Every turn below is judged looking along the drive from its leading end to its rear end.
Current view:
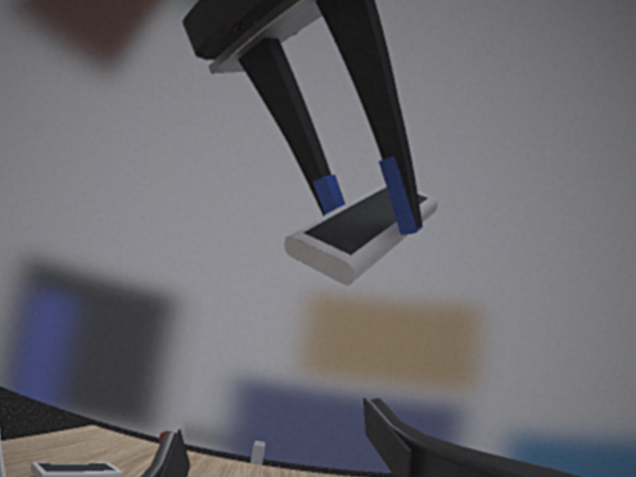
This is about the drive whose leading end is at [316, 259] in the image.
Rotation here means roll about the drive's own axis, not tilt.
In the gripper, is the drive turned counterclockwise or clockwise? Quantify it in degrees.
31° clockwise
